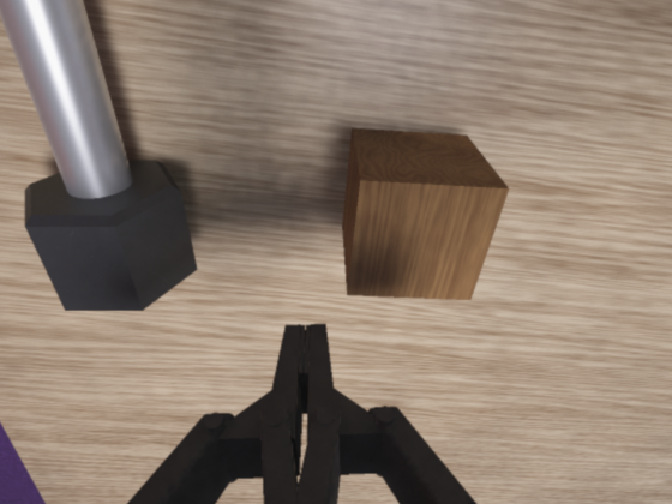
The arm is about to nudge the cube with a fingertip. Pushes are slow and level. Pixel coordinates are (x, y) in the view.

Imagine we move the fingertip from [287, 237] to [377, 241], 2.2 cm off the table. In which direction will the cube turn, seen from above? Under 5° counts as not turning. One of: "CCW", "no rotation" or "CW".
CCW
